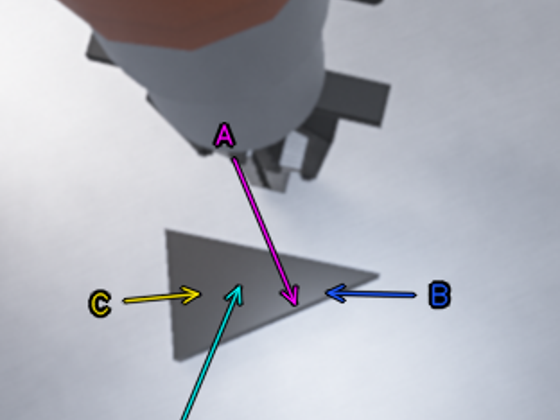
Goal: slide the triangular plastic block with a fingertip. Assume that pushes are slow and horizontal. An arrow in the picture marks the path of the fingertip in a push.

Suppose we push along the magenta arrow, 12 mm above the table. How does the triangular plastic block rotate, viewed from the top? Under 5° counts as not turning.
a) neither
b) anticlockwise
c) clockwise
c
